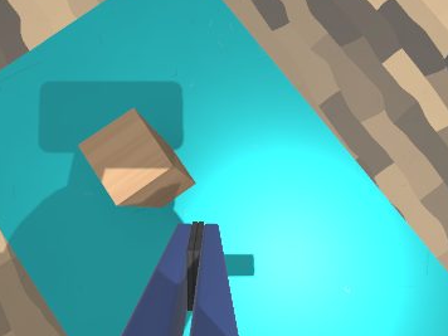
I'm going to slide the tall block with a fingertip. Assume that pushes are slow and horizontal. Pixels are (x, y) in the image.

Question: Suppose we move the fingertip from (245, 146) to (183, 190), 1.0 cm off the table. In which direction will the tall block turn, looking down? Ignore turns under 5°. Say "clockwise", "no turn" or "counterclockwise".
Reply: clockwise

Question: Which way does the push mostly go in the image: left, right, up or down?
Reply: left
